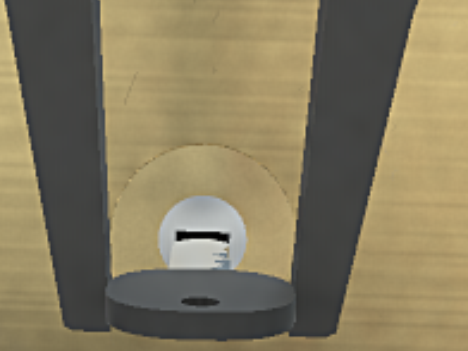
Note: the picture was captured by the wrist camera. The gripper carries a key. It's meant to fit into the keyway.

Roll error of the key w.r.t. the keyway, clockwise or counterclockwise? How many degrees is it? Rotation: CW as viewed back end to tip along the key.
counterclockwise, 1°

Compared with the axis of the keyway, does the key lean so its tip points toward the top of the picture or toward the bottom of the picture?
down

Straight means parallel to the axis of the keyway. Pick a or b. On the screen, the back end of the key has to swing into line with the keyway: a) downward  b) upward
a

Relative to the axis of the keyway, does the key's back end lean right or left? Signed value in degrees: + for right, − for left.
-1

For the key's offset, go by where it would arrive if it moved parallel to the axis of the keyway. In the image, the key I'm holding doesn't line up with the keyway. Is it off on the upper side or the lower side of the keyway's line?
upper

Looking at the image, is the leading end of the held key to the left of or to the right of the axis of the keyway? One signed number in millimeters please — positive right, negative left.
0

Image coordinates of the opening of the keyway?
(202, 239)

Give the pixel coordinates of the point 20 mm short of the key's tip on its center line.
(200, 276)

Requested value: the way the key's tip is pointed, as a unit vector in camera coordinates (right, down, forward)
[0.03, -0.34, 0.94]

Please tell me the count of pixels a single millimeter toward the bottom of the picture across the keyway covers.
6.3

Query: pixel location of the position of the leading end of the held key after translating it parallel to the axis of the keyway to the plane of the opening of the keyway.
(200, 221)

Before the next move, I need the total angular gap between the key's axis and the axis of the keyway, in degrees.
2°
